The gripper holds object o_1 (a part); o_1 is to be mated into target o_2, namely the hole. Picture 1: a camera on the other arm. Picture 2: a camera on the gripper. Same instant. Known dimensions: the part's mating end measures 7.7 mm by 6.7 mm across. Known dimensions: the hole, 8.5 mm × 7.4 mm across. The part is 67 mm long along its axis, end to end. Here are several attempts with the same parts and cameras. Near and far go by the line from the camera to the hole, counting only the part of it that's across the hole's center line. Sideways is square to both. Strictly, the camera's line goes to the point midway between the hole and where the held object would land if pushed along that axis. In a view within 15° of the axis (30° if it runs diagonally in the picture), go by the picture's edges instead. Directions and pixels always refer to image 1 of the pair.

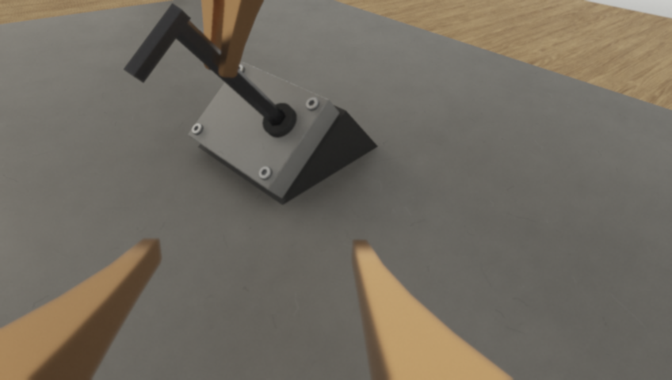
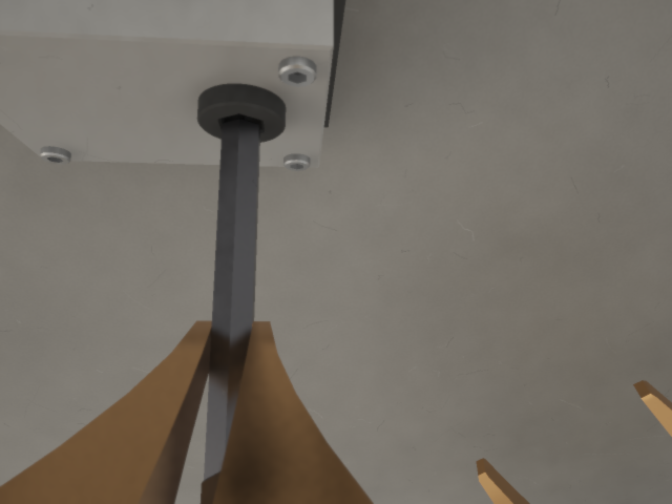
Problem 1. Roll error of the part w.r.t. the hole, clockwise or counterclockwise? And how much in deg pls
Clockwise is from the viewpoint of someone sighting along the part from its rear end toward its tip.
0°
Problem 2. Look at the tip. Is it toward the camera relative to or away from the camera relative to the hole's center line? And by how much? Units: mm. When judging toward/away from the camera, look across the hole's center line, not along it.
0.0 mm
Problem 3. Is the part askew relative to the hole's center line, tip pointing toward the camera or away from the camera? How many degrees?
0°
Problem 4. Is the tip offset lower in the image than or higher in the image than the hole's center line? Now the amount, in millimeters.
0.0 mm
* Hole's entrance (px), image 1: (277, 117)
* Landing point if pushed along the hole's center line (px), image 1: (277, 117)

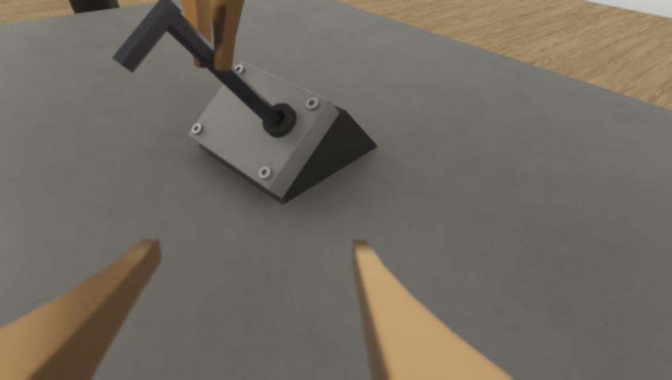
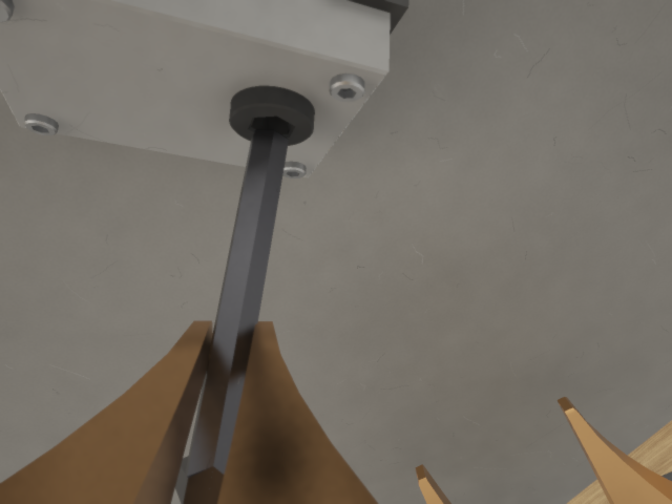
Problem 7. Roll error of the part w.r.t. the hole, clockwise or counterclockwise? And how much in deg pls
Clockwise, 1°
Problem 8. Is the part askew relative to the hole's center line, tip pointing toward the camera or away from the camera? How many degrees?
Toward, 6°
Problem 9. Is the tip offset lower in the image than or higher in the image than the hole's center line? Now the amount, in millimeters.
Lower, 1.6 mm
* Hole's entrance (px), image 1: (277, 117)
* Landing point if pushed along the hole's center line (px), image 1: (275, 120)

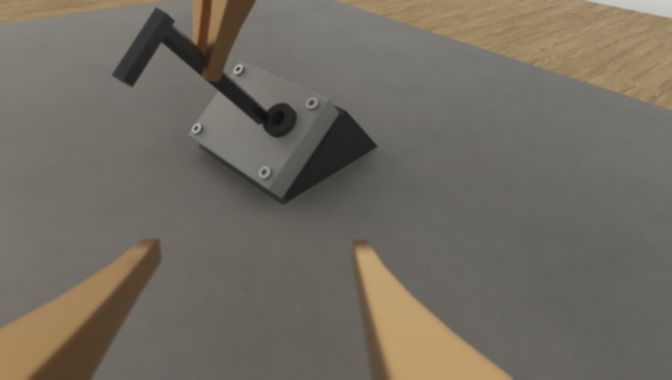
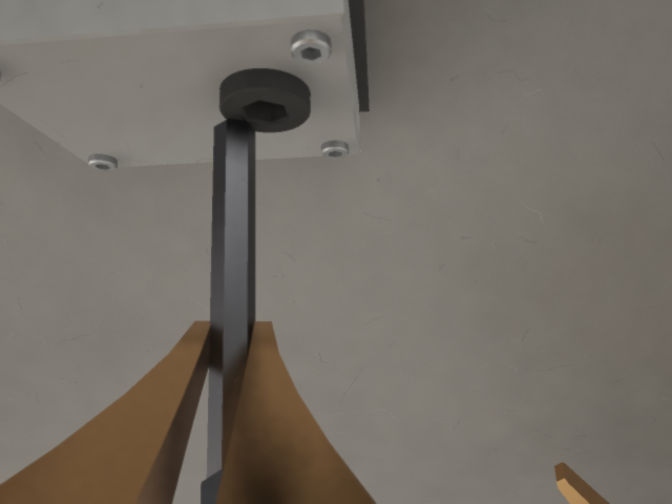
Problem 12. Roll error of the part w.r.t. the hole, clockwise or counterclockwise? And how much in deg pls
Counterclockwise, 6°
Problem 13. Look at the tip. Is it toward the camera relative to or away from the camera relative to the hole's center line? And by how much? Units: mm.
Away, 5.8 mm
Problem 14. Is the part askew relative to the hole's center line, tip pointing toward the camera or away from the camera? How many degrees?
Away, 1°
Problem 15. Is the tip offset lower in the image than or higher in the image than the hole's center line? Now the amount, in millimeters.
Lower, 4.5 mm
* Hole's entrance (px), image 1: (277, 117)
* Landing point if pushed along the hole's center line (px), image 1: (263, 118)

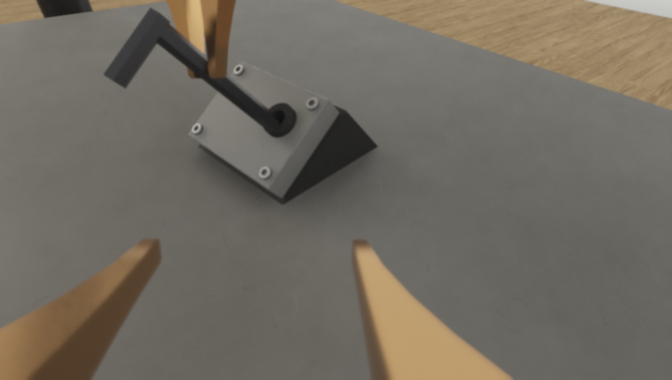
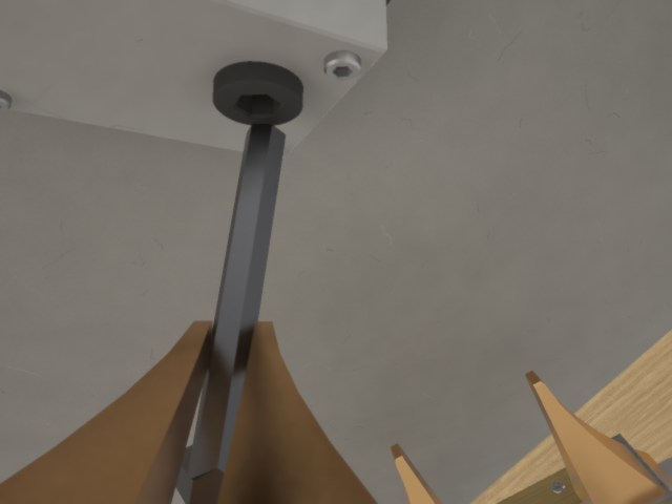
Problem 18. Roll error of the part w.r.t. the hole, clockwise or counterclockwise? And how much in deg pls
Counterclockwise, 2°
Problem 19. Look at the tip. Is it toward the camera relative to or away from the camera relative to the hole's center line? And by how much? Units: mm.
Toward, 3.6 mm
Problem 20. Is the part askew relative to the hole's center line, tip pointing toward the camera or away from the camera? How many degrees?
Toward, 7°
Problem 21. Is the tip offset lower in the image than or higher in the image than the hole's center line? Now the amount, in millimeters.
Lower, 3.4 mm
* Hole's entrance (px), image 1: (277, 117)
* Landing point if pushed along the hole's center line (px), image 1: (276, 127)

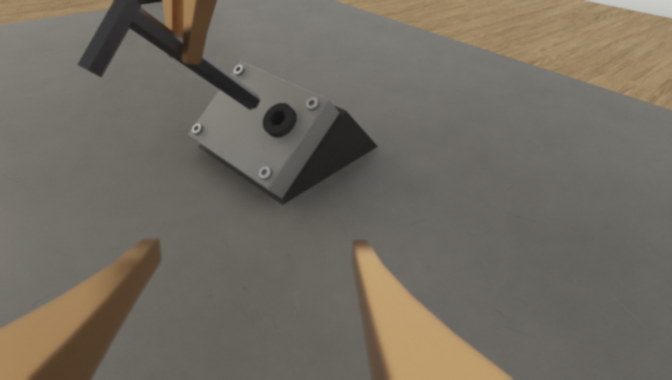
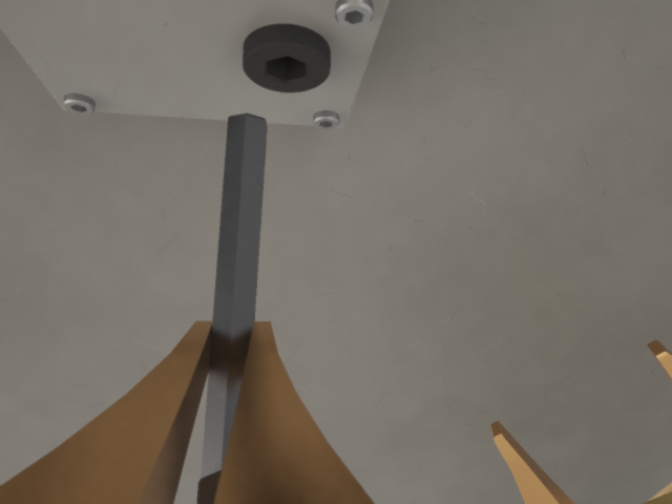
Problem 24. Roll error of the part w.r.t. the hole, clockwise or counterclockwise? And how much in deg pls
Counterclockwise, 3°
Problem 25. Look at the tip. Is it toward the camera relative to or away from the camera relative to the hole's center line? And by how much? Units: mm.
Away, 6.4 mm
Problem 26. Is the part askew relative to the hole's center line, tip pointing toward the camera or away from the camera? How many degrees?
Toward, 1°
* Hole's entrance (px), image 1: (277, 117)
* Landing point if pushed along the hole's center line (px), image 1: (266, 114)

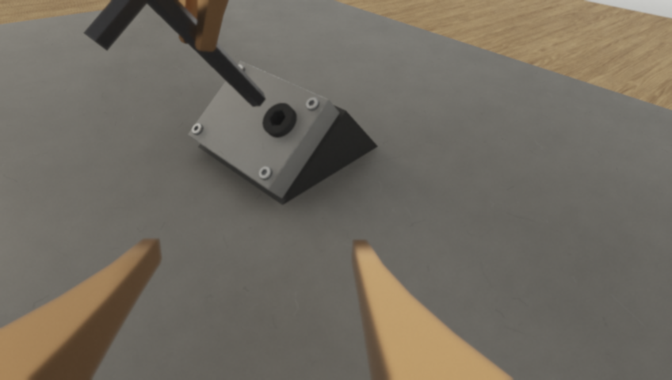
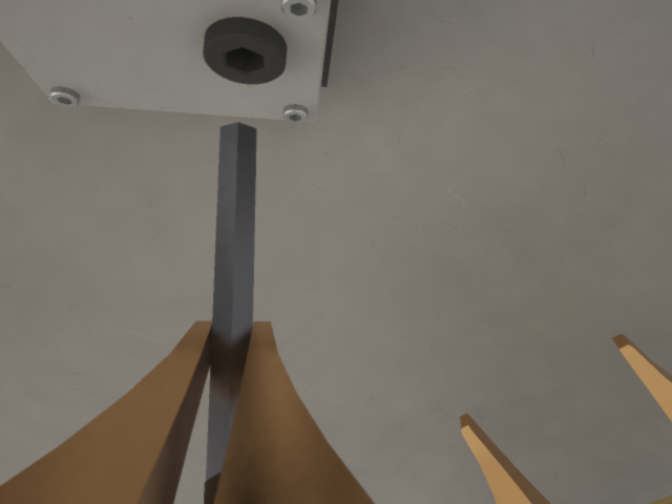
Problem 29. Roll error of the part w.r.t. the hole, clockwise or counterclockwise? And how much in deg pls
Clockwise, 3°
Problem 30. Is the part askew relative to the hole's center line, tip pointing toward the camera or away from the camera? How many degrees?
Away, 3°
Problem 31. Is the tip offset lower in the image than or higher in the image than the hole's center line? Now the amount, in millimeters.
Higher, 0.1 mm
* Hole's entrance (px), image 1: (277, 117)
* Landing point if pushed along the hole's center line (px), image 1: (277, 117)
